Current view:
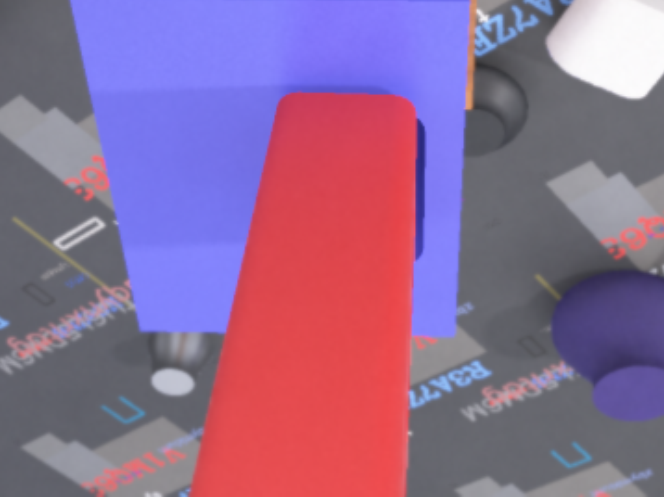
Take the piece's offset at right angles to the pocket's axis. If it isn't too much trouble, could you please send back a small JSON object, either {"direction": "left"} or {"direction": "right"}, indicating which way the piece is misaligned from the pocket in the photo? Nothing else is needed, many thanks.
{"direction": "left"}

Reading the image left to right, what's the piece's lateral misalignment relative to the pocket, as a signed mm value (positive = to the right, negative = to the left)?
-0.6 mm

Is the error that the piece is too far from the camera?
No

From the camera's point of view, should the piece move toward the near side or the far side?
Toward the far side.

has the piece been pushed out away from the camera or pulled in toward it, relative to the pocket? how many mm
pulled in toward the camera, 6.6 mm

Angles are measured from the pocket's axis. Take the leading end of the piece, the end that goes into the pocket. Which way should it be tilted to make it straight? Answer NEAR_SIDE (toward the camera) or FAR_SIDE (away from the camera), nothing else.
NEAR_SIDE

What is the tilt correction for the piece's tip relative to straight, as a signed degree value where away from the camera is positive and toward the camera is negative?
-1.7°

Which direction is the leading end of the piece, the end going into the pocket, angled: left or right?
right

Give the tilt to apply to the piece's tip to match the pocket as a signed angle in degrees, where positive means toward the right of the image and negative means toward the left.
-1.5°
